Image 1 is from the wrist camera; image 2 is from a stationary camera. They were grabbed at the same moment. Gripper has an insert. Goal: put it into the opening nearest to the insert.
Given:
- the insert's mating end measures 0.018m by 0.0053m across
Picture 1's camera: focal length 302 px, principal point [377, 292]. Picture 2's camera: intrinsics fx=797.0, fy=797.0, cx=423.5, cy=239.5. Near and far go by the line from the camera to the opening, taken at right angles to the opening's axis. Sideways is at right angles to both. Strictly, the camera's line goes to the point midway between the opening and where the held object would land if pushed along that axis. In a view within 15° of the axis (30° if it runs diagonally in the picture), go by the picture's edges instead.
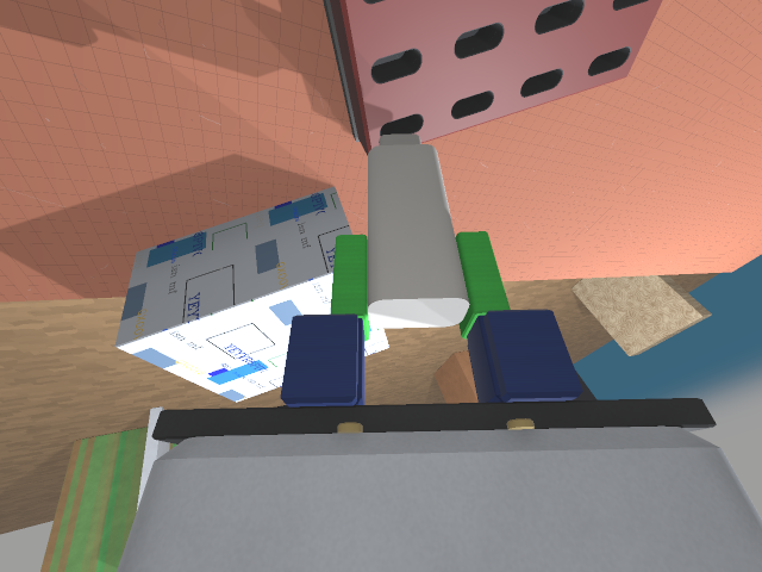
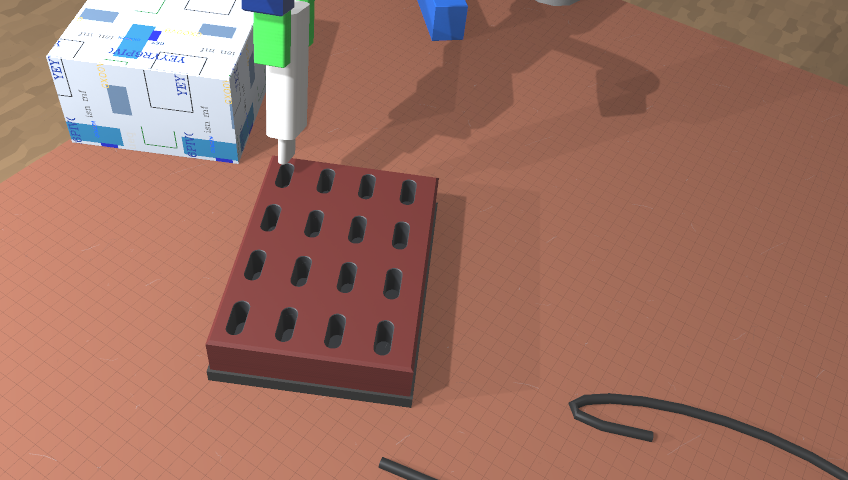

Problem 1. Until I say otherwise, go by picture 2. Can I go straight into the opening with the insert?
No. Tilt the insert's rear end 3° left and 16° to the near side, pivoting on its tip. Roll it 7° counterclockwise, as seen from its rear end. Move the insert 2 mm left and 4 mm to the near side. Then guide it straight in.
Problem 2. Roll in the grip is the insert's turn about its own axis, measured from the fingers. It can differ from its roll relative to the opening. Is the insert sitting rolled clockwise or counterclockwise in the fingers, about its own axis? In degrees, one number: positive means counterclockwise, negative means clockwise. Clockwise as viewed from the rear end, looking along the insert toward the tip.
0
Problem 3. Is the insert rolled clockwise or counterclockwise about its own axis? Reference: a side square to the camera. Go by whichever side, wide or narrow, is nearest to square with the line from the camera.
clockwise
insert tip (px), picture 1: [399, 139]
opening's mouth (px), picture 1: [401, 127]
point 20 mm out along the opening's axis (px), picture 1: [418, 150]
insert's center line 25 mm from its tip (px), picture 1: [403, 176]
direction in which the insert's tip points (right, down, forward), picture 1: [-0.02, -0.84, 0.54]
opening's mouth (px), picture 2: [284, 175]
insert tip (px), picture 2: [286, 158]
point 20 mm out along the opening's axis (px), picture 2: [283, 148]
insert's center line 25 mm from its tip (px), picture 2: [287, 117]
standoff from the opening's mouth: 9 mm
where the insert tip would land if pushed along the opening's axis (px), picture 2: [287, 170]
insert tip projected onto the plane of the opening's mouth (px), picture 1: [392, 129]
